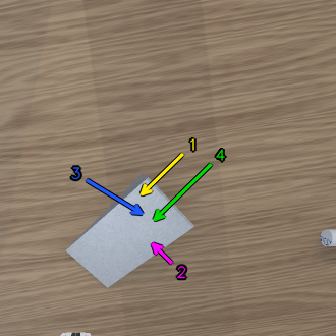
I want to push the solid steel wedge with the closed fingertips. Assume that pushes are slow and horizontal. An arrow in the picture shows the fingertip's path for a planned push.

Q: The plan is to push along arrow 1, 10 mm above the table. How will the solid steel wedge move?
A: It slides, and turns counterclockwise by about 15° (seen from above).
